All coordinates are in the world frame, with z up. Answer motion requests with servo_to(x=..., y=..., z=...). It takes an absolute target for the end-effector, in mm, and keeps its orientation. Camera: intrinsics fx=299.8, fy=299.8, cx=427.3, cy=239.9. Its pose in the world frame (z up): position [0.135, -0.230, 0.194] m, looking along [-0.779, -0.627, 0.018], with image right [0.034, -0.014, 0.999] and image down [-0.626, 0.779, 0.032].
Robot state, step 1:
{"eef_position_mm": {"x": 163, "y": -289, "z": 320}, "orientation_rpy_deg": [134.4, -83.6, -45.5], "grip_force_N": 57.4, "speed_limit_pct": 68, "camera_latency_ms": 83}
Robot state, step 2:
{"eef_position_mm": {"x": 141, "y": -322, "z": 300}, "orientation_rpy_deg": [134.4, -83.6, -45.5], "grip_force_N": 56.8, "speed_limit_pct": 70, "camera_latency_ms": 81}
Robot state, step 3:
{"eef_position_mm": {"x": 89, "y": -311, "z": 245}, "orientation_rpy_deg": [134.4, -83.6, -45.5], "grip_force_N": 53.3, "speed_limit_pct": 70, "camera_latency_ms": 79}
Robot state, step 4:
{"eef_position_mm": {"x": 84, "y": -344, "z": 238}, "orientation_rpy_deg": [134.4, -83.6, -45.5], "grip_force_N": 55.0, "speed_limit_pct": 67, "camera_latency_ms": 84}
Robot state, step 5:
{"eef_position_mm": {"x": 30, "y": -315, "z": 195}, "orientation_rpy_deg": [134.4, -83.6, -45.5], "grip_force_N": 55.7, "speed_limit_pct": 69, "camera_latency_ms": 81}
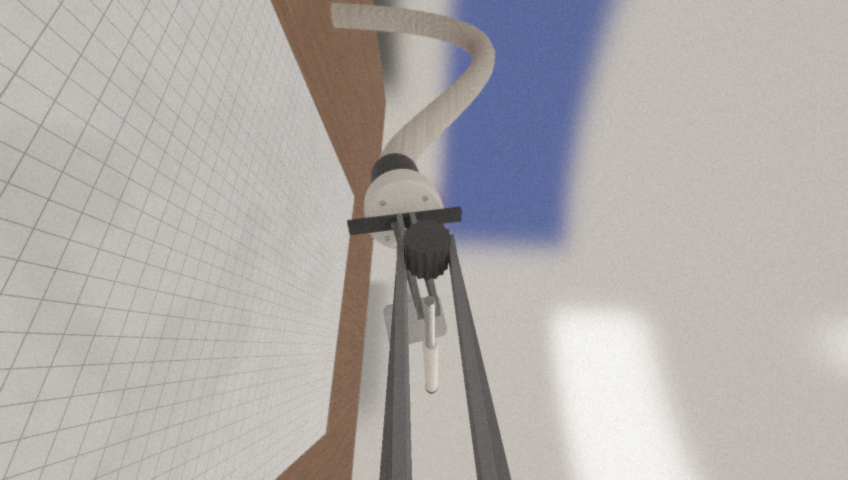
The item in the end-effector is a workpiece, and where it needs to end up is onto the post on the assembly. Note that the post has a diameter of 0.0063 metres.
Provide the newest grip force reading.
55.7 N
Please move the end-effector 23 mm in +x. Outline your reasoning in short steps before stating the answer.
Now at {"x": 30, "y": -315, "z": 195}
Move by {"x": 23, "y": 0, "z": 0}
x: 30 + 23 = 53
y: -315 + 0 = -315
z: 195 + 0 = 195
=> servo_to(x=53, y=-315, z=195)
